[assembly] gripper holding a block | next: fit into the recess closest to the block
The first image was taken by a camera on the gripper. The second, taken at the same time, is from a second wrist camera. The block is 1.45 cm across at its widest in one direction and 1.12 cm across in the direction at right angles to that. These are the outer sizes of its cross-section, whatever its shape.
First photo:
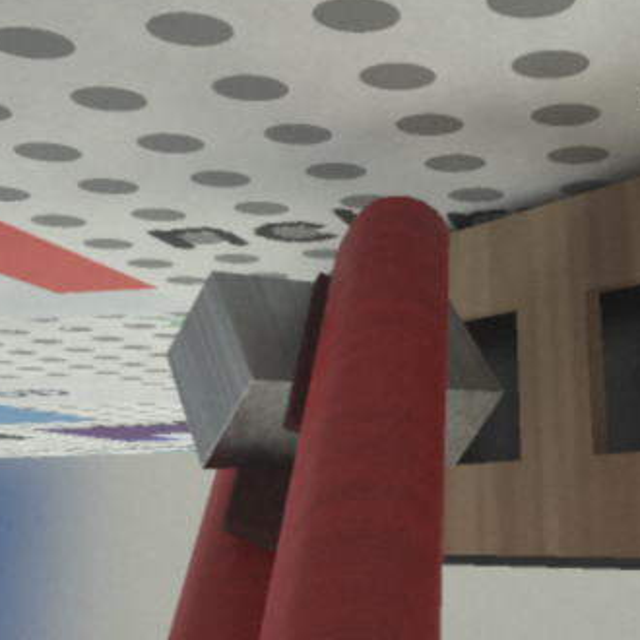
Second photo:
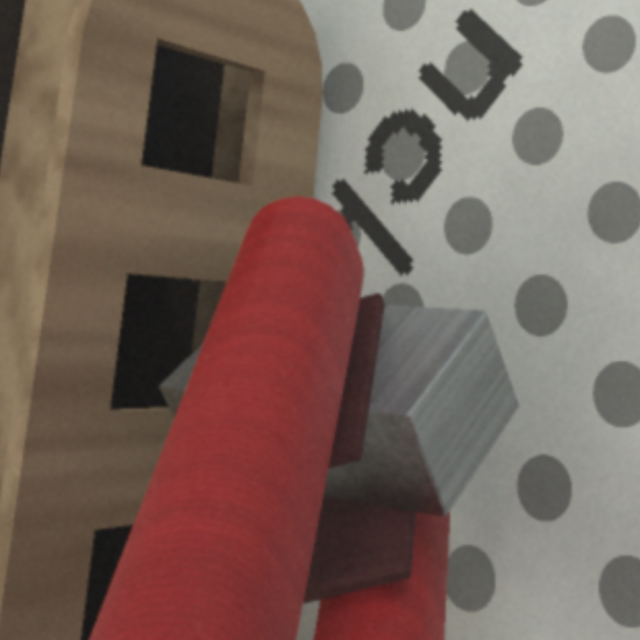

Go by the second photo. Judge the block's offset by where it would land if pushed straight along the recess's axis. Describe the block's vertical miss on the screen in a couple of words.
Too far down
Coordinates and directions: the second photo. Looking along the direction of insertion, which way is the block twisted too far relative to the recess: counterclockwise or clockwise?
counterclockwise
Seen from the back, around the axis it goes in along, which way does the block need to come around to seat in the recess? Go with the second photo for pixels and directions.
Clockwise
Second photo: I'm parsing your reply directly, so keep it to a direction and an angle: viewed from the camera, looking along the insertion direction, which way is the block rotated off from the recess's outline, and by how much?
counterclockwise 39°
